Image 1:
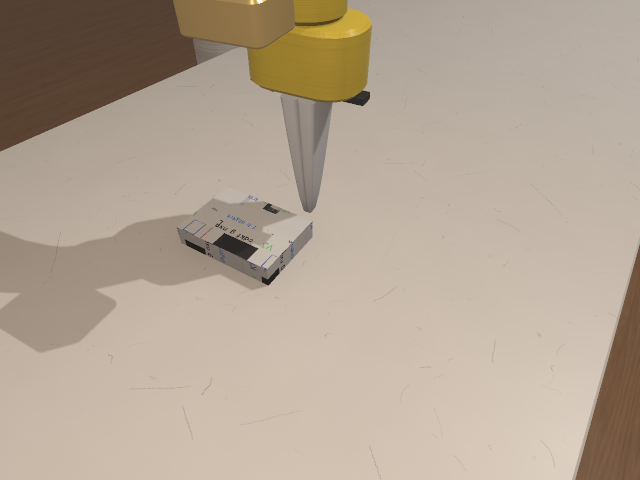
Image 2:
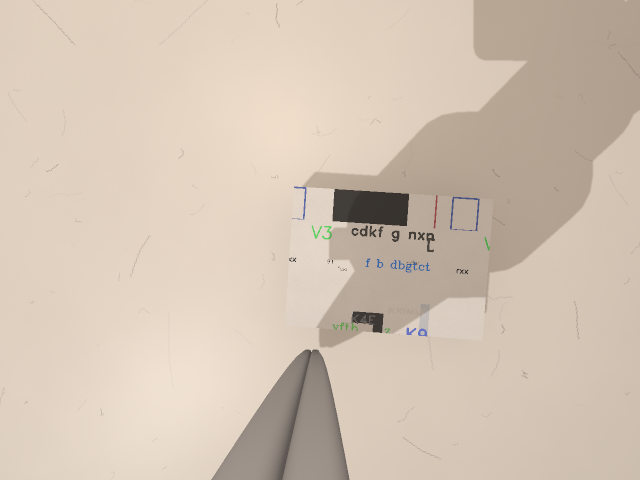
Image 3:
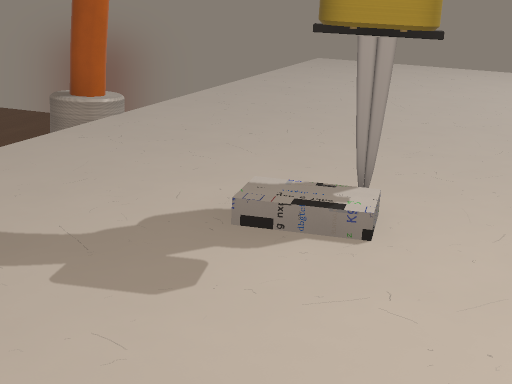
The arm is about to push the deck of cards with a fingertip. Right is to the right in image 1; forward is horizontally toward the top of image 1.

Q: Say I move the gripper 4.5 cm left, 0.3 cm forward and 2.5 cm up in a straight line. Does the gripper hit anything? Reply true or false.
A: false
